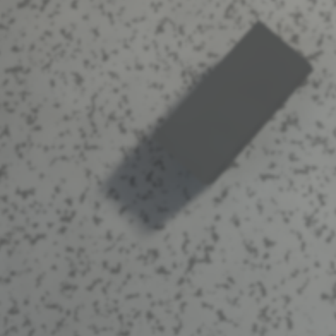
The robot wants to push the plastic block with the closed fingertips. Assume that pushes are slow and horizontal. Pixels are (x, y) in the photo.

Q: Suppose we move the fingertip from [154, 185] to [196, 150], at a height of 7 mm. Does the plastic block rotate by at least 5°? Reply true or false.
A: false
